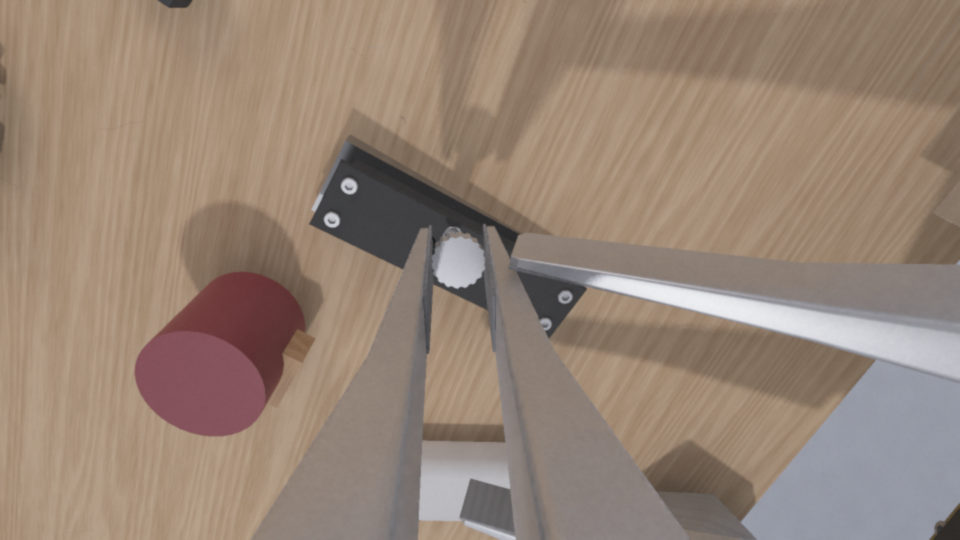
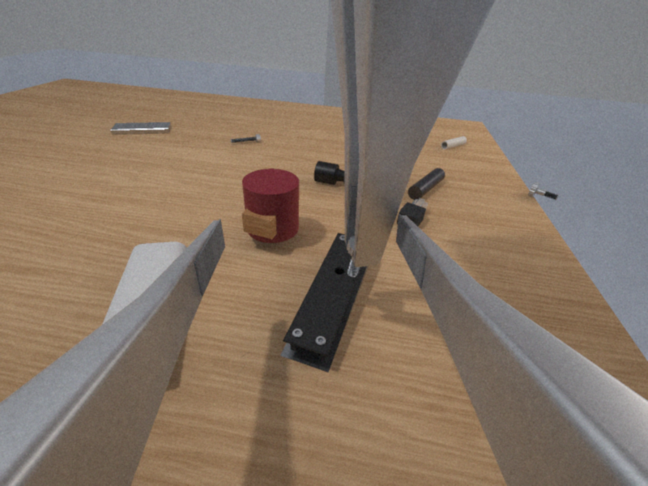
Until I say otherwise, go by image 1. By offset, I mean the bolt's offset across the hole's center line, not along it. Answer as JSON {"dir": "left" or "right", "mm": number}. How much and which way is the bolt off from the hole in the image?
{"dir": "right", "mm": 8.2}

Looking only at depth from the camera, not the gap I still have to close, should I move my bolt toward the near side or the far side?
Toward the far side.

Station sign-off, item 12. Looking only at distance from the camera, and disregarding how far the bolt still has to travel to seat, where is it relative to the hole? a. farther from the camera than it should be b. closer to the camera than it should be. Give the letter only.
b

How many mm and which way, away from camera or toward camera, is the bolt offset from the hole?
5.6 mm toward the camera.

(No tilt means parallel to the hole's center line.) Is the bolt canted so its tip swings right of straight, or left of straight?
Left

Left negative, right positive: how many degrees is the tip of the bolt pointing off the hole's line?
-3°

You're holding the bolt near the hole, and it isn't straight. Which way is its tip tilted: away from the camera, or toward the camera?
away

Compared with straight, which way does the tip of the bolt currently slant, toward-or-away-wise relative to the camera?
Away from the camera
